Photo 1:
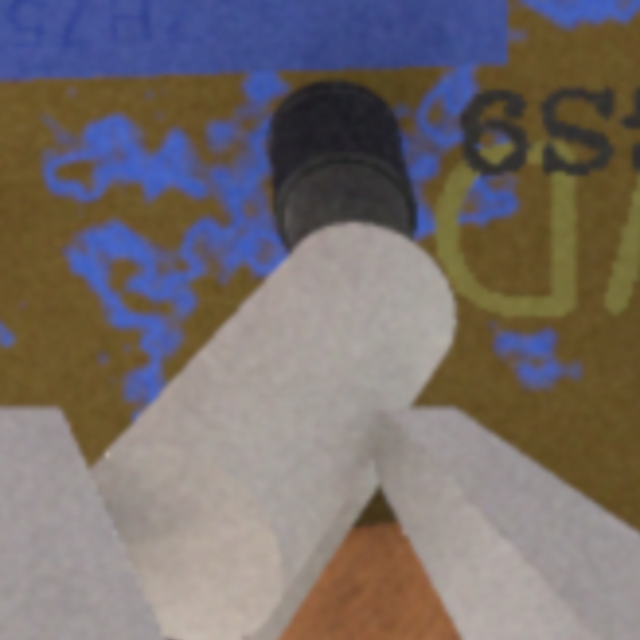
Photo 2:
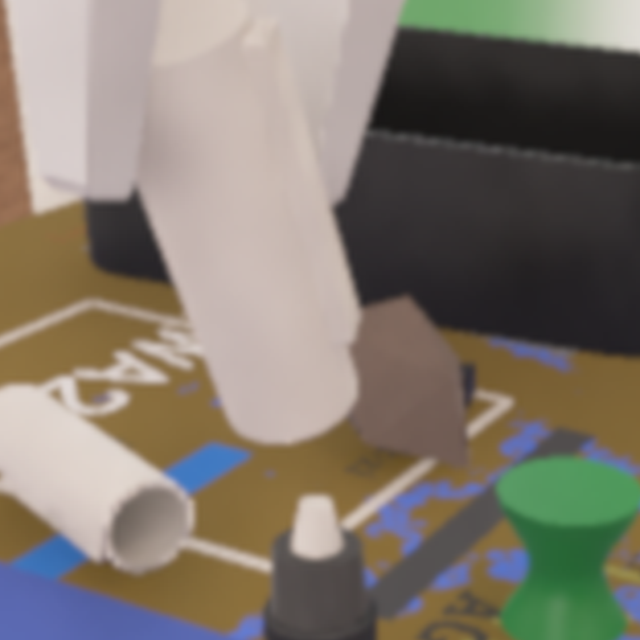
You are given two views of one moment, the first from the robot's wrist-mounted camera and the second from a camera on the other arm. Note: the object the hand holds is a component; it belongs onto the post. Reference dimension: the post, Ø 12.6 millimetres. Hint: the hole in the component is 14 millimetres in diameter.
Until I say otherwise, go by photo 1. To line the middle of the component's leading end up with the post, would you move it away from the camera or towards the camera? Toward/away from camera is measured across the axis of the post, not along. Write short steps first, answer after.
Photo 1: leading end at [367, 303], post at [355, 274]
Photo 2: leading end at [293, 399], post at [315, 502]
Let g be the gap along the axis, d the offset away from photo 1's camera, and s the offset to the right in photo 1
s ≈ 0.7 mm
In photo 1 it looks 2.7 mm out along the axis: 0.4 g + 0.92 d = 2.7
In photo 2 it looks 12.6 mm out along the axis: 0.89 g - 0.22 d + 0.41 s = 12.6
Solving: g = 13.1 mm, d = -2.8 mm
So: away
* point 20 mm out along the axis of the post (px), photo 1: [369, 363]
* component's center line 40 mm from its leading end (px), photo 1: [214, 495]
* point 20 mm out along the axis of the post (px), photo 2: [309, 352]
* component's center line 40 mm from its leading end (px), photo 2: [191, 101]
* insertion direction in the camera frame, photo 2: [-0.05, 0.87, 0.49]
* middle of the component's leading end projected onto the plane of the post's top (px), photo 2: [298, 496]
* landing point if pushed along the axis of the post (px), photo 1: [357, 248]
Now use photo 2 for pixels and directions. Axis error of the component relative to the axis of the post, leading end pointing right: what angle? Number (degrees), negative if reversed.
+12
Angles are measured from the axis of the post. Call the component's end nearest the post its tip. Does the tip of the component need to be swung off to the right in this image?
No.
